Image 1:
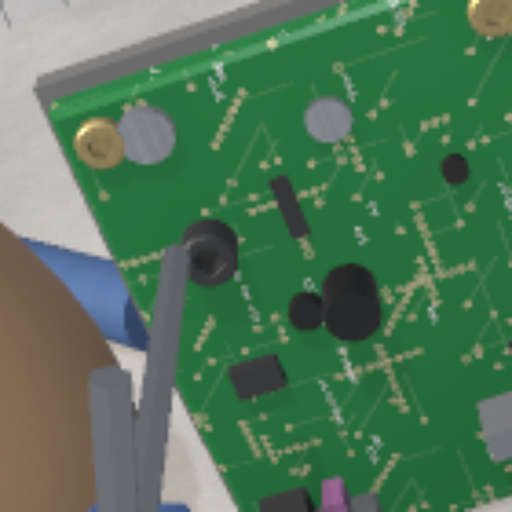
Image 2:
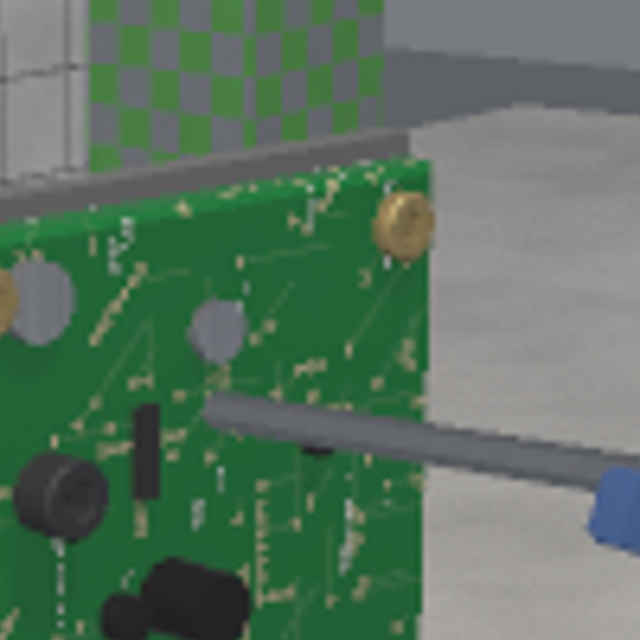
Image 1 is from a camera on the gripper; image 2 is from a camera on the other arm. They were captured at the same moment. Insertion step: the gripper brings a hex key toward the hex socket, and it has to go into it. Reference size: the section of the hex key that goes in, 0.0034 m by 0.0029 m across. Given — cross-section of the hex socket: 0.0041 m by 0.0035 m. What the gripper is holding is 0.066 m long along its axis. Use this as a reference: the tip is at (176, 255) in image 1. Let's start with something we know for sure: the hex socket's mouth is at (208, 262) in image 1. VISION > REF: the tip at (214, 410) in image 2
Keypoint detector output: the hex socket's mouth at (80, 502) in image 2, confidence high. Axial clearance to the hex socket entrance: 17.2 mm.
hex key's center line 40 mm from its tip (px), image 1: (149, 446)
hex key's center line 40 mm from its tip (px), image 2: (554, 464)
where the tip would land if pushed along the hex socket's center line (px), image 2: (87, 379)
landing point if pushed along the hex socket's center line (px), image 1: (183, 188)
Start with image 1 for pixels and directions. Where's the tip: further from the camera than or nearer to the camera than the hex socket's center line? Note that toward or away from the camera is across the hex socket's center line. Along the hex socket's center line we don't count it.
nearer
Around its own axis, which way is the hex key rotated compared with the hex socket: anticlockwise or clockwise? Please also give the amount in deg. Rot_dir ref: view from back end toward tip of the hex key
Can't tell exactly from this view: somewhere between 39° clockwise and 1° clockwise. A closer look or another angle would help.
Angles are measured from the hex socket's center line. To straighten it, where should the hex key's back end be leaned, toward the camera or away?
It should be leaned away from the camera.
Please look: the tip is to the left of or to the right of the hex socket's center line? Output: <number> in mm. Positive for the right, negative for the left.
-4
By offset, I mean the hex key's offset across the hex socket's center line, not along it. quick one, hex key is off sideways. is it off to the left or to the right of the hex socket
to the left
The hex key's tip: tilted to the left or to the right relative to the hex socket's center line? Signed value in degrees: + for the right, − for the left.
1
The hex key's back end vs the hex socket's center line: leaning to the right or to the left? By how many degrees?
left, 1°
